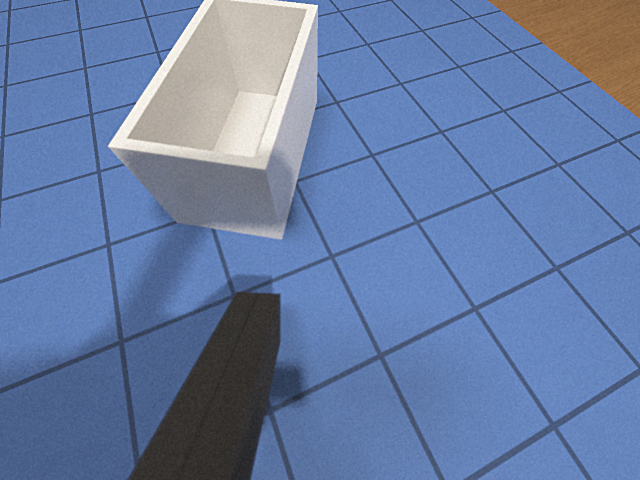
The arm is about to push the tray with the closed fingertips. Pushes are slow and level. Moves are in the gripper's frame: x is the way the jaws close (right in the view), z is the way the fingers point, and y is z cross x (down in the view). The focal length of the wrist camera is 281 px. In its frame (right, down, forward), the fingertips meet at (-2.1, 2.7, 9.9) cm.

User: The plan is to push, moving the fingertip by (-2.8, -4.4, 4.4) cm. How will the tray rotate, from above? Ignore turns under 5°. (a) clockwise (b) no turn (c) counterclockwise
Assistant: a

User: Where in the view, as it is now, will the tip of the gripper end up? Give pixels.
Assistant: (216, 173)

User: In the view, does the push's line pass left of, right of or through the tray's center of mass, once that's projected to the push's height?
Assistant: Left of it
